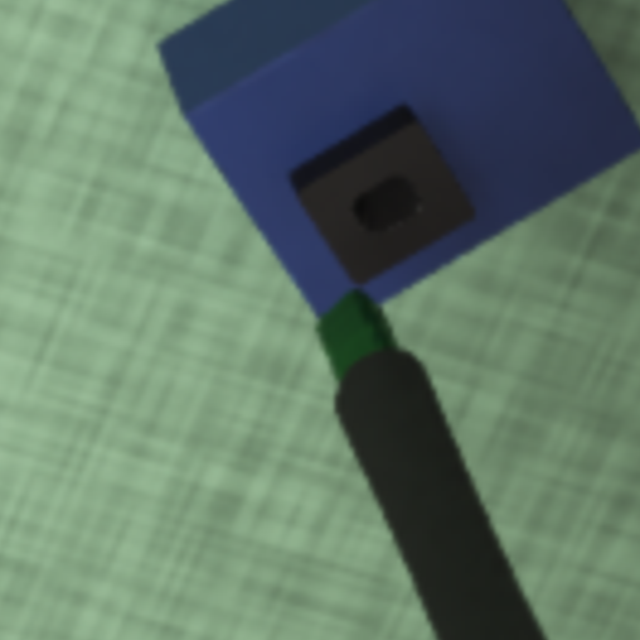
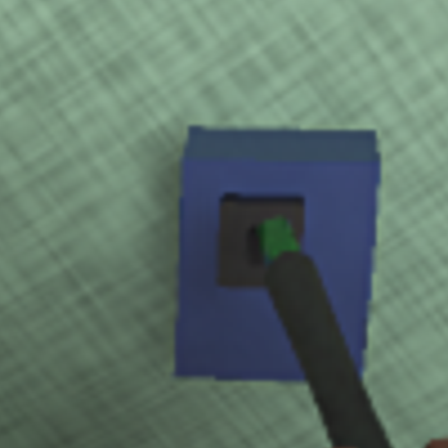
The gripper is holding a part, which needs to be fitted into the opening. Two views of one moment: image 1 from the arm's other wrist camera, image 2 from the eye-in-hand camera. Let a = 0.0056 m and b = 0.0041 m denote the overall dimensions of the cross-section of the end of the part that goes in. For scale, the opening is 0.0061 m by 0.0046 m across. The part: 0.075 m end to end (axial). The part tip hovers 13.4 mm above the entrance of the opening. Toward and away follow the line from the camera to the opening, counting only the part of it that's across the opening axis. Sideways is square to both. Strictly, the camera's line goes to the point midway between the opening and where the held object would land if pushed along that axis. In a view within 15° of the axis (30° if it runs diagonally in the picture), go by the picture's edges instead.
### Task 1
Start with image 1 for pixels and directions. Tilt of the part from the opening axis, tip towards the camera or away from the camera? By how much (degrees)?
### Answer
Away, 11°

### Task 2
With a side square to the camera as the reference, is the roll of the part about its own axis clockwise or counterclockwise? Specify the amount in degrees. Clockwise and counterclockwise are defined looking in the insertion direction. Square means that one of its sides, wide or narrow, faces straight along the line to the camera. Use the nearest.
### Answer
Counterclockwise, 20°

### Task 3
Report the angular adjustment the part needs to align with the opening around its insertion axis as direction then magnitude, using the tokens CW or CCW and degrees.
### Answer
CW 11

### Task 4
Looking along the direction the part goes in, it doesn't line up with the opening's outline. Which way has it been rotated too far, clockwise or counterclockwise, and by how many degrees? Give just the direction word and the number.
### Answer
counterclockwise 11
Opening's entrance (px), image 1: [386, 205]
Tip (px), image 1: [349, 320]
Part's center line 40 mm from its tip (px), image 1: [476, 608]
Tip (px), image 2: [274, 237]
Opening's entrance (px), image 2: [260, 246]
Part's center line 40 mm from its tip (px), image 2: [339, 394]
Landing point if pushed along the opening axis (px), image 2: [276, 199]
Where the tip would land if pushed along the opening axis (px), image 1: [309, 230]

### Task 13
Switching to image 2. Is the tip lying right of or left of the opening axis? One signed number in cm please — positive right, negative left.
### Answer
+0.18

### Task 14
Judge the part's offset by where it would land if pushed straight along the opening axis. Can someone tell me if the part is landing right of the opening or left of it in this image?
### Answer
It's landing right of it.

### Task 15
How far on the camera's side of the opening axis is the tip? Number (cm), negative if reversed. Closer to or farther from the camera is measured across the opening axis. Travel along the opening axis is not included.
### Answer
+0.74
